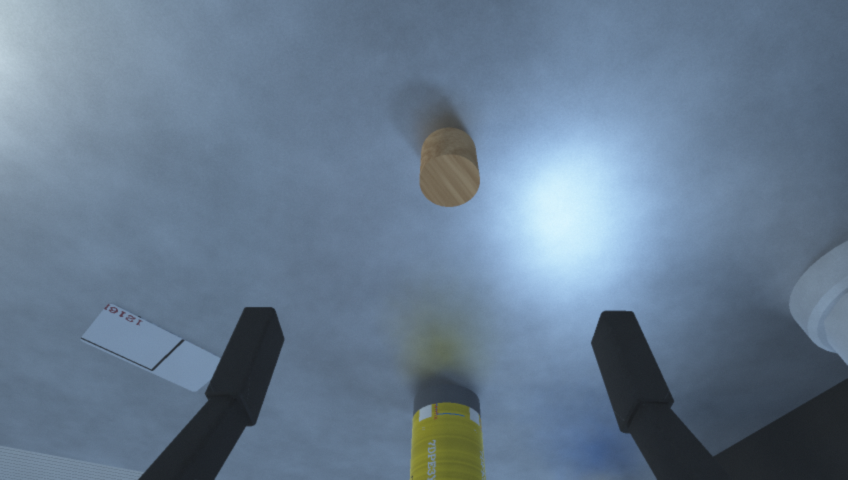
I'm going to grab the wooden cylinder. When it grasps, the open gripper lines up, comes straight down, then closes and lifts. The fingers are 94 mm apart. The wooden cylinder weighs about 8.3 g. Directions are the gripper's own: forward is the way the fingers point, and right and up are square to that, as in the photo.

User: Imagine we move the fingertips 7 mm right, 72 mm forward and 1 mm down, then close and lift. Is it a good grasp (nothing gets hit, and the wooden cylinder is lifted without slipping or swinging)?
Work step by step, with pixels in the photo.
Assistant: Open fingertips: (343, 196) and (565, 197)
Their height above the table: 31 mm
Way in: clear.
Between the pads: nothing. They close 5 mm short of it.
Answer: No

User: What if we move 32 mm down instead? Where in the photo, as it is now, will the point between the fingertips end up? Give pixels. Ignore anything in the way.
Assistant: (435, 387)

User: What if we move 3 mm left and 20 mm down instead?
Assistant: (427, 365)
